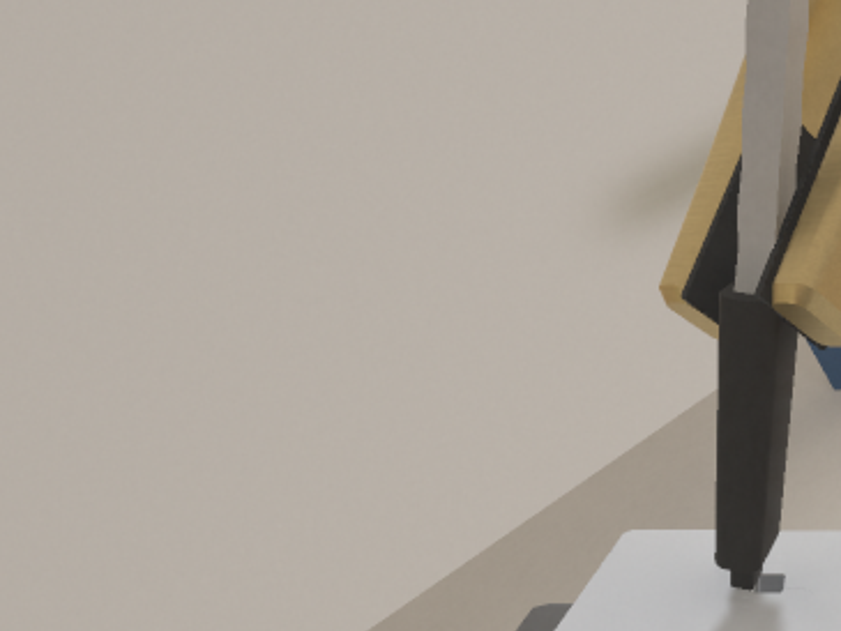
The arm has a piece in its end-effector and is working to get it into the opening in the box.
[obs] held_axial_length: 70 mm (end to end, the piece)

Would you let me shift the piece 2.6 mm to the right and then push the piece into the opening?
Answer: Not yet. Tilt the piece's rear end 4° to the left and 9° further from the camera, pivoting on its tip. Turn it 9° anticlockwise, as seen from its rear end. Then make that move, and push it straight in.
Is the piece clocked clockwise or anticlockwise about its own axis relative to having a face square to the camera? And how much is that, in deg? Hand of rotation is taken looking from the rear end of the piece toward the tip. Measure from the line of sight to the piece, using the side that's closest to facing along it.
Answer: Can't tell exactly from this view: somewhere between 38° clockwise and 8° clockwise. A closer look or another angle would help.
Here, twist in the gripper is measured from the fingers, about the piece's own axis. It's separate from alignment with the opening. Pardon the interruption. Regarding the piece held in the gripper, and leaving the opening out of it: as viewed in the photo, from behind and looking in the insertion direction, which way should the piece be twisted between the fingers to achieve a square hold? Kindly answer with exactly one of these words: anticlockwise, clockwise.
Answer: clockwise
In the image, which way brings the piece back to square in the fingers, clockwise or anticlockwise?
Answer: clockwise
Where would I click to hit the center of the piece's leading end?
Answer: (746, 578)
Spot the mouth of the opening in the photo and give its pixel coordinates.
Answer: (769, 583)
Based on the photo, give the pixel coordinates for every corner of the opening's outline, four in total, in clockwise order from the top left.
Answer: (757, 573), (785, 573), (782, 593), (752, 592)
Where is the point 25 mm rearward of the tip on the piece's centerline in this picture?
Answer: (757, 379)
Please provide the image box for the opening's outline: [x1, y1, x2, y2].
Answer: [752, 573, 785, 593]
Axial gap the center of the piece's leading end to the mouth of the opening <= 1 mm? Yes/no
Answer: yes
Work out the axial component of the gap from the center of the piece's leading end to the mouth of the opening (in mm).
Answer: 0.5
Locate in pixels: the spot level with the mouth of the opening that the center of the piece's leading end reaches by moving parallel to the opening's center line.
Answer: (746, 582)
